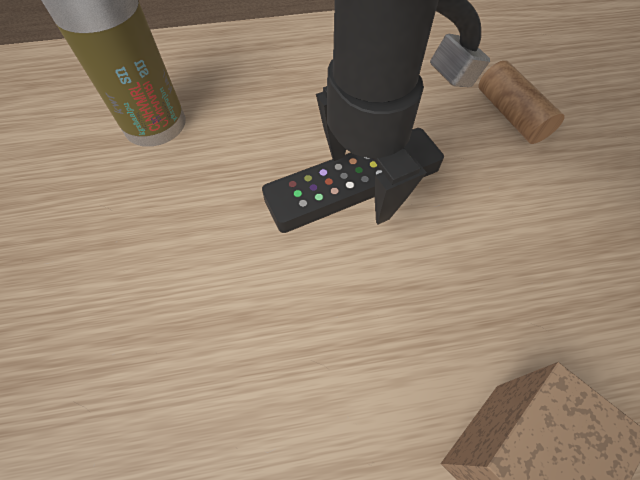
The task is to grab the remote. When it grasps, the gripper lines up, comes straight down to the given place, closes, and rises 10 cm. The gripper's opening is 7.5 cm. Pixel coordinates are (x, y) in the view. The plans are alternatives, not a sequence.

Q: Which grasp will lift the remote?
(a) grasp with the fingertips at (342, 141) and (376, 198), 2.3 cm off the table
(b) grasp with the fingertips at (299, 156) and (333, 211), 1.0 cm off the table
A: (b)

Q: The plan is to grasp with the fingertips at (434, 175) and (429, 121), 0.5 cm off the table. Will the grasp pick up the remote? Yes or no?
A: No

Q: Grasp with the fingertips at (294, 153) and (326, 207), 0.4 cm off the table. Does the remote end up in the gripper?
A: No

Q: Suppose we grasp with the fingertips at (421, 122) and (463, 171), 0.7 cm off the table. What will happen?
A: The fingers miss it, and close on air.

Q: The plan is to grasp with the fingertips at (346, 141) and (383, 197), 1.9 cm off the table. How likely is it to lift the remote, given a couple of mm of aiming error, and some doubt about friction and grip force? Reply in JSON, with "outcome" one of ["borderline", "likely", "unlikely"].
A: {"outcome": "borderline"}
